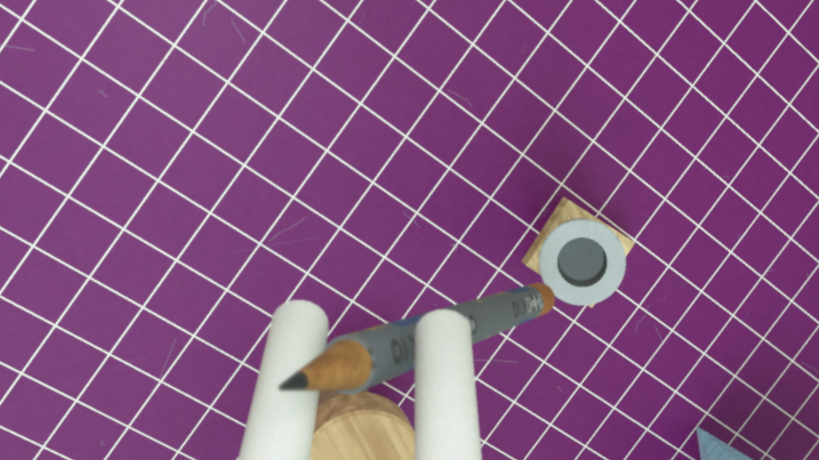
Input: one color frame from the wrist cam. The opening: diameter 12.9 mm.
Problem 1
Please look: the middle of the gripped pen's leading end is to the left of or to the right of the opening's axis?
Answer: Left
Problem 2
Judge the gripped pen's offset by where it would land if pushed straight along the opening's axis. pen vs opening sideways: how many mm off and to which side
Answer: 10.6 mm, left
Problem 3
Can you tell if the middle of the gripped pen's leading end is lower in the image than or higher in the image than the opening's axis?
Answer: Lower
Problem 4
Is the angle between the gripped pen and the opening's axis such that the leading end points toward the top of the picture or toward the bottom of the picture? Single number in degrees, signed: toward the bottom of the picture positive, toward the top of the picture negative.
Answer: 0
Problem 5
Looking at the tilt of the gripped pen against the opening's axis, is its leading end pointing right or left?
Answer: Right
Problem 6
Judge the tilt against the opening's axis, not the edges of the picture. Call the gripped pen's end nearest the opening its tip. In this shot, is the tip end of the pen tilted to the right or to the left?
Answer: It's tilted to the right.
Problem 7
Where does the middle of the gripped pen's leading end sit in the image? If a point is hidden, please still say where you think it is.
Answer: (539, 298)
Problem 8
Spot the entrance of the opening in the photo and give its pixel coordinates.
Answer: (582, 262)
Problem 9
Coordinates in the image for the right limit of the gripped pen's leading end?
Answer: (551, 298)
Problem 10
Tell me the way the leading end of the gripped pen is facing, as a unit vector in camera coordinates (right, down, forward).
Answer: [0.28, -0.03, 0.96]
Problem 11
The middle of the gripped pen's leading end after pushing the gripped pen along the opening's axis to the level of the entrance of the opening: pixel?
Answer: (540, 296)
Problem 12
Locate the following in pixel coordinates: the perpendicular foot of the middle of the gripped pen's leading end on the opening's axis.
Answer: (582, 263)
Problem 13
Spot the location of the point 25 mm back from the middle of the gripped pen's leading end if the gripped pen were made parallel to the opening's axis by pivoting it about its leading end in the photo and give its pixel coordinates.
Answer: (536, 308)
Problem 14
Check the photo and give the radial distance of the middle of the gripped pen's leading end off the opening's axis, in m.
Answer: 0.0138
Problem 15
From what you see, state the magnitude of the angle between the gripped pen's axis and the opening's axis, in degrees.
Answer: 11
